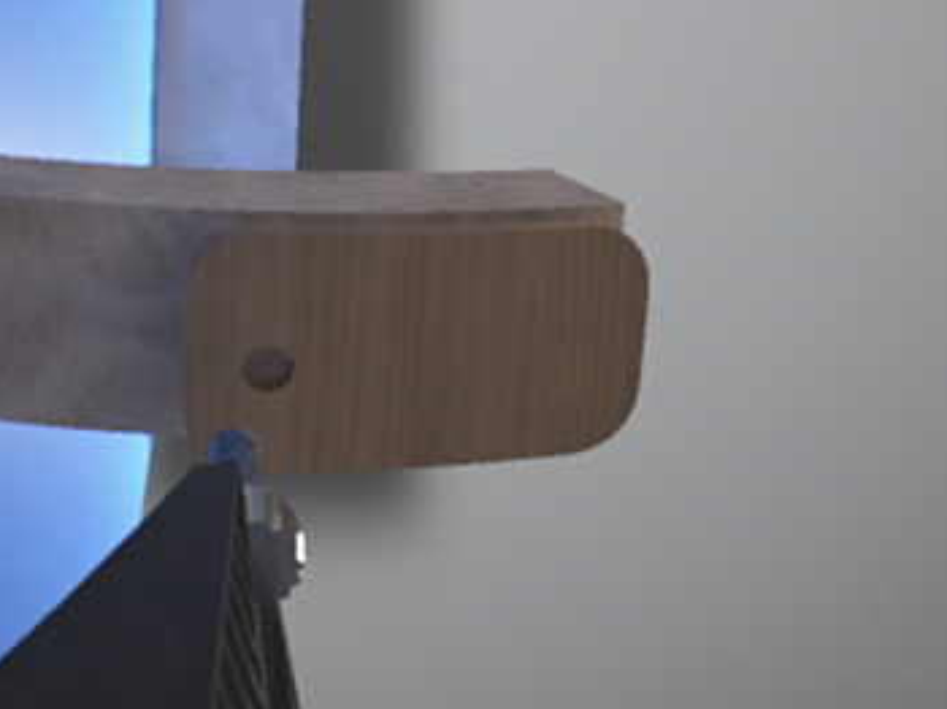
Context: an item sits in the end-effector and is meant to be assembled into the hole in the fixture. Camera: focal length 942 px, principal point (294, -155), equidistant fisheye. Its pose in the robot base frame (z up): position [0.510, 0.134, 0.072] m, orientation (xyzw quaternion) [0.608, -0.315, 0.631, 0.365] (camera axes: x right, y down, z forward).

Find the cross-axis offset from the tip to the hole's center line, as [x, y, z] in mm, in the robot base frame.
[7.9, 3.2, 5.5]

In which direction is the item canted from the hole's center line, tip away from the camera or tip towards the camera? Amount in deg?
Hard to tell from this view: probably between 20° towards and 13° away. A closer look or another angle would help.

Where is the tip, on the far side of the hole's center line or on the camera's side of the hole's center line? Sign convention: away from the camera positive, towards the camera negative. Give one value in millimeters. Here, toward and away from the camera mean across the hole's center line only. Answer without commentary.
8.0

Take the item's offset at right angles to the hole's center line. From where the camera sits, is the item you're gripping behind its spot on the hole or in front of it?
Behind

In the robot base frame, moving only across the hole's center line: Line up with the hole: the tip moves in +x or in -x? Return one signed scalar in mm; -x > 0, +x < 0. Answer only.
-7.9

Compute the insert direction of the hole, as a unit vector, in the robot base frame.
[0.38, -0.93, 0.00]

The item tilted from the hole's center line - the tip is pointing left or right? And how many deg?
Hard to tell from this view: somewhere between 16° left and 13° right. A closer look or another angle would help.

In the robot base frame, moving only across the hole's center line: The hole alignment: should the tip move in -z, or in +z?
+z

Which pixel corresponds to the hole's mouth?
(267, 369)

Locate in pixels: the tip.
(233, 446)

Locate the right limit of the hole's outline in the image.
(293, 367)

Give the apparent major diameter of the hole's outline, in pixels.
52 px

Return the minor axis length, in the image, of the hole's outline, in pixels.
45 px

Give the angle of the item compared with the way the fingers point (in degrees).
2°

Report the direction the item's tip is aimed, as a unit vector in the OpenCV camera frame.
[-0.03, 0.00, 1.00]

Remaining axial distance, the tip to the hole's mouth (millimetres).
12.5 mm

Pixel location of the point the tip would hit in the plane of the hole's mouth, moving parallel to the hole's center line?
(233, 414)

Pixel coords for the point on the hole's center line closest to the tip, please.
(271, 398)
